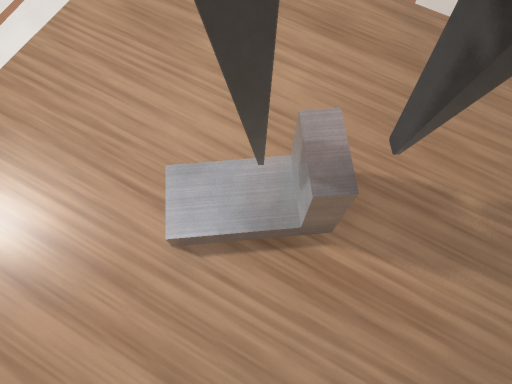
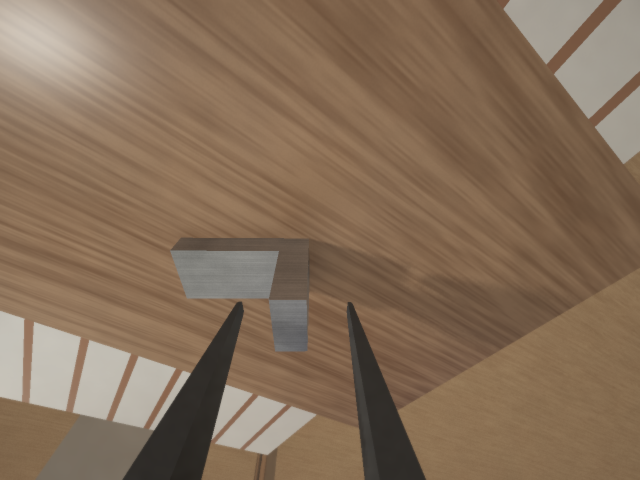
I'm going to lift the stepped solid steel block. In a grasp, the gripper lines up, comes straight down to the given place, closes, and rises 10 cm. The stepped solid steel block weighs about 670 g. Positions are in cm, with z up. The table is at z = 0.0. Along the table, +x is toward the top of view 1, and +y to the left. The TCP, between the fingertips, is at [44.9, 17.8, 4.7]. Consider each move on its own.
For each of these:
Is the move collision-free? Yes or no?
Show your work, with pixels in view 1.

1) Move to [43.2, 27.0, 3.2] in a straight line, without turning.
Path of the gripper's tip: [327, 152] to [128, 199]
Height above the table: 4.7 cm to 3.2 cm
After 2.4 cm, a finger hits the stepped solid steel block at [349, 157].
Answer: No

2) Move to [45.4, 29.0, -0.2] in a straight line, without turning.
Path of the gripper's tip: [327, 152] to [116, 184]
Height above the table: 4.7 cm to -0.2 cm
After 2.5 cm, a finger hits the stepped solid steel block at [348, 147].
Answer: No

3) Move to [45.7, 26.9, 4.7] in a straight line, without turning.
Path of the gripper's tip: [327, 152] to [125, 136]
Height above the table: 4.7 cm to 4.7 cm
After 2.4 cm, a finger hits the stepped solid steel block at [347, 142].
Answer: No
